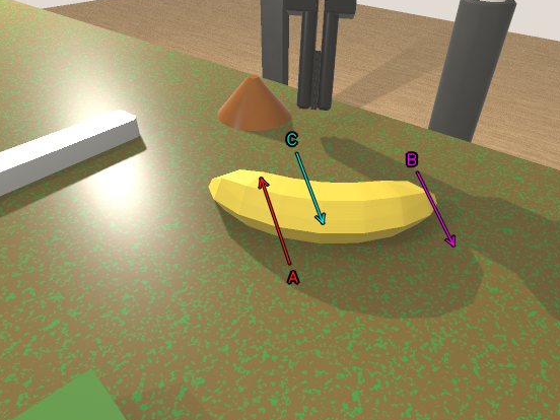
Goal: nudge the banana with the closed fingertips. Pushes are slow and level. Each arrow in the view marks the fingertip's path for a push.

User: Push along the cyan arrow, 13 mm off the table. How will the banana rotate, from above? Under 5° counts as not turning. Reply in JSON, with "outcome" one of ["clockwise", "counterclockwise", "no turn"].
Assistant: {"outcome": "counterclockwise"}
